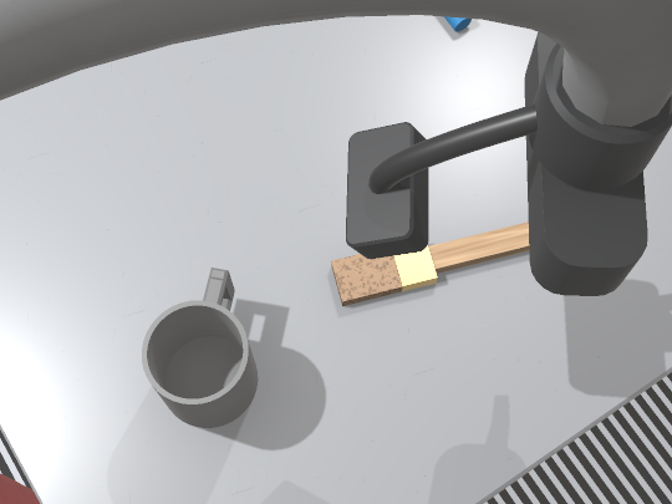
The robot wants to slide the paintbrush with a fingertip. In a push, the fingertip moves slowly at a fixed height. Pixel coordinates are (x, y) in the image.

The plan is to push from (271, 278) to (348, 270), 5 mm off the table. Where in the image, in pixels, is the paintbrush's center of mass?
(426, 261)

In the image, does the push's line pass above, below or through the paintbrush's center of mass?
Through it

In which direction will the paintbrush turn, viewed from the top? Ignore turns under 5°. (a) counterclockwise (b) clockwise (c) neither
c
